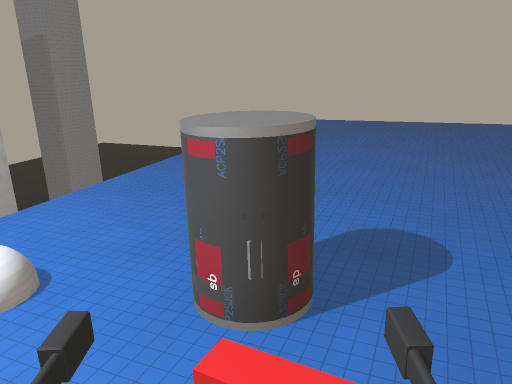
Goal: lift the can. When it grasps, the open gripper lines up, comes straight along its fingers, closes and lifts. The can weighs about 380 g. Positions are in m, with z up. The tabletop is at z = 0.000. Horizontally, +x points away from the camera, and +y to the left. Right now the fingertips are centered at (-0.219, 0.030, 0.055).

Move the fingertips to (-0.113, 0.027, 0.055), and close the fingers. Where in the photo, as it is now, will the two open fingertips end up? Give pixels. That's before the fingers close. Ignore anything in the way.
(167, 216) and (335, 213)

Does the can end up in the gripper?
Yes.
